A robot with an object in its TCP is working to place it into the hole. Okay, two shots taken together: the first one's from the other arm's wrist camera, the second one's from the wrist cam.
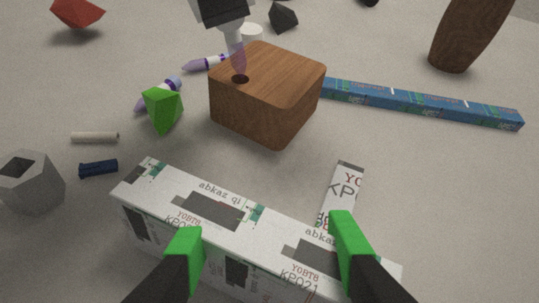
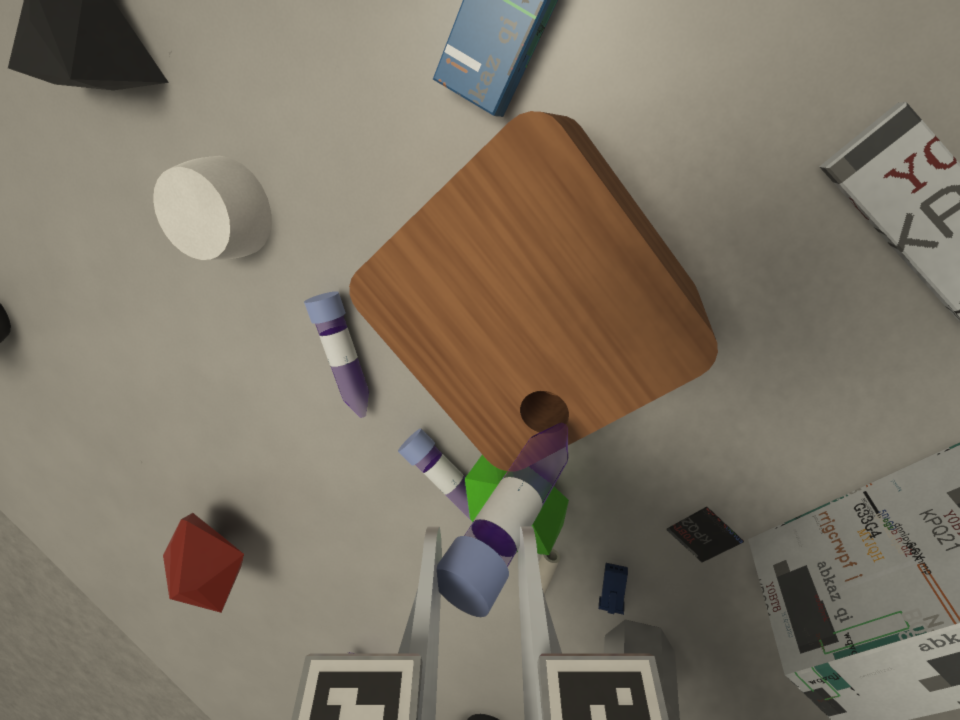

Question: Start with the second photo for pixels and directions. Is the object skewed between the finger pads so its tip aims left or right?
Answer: Right
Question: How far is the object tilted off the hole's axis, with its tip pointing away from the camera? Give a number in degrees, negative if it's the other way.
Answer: -13
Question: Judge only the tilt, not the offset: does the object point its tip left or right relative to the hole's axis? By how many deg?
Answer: Right, 12°
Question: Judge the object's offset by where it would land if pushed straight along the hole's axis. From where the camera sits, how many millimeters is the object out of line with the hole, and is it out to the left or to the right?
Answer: 6 mm, to the right
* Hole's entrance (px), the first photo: [240, 79]
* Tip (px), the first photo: [242, 77]
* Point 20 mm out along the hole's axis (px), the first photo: [240, 53]
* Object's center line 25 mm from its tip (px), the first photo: [234, 41]
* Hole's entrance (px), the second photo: [544, 412]
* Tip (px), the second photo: [562, 426]
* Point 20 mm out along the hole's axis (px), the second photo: [530, 454]
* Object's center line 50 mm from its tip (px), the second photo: [461, 589]
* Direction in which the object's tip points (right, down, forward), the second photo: [0.50, -0.53, 0.68]
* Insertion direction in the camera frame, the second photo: [0.28, -0.41, 0.87]
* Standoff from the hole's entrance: 5 mm
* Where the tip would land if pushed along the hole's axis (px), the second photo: [565, 416]
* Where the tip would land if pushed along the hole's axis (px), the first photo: [241, 83]
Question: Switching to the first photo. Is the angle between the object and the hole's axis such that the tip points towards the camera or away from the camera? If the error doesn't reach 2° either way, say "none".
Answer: Towards
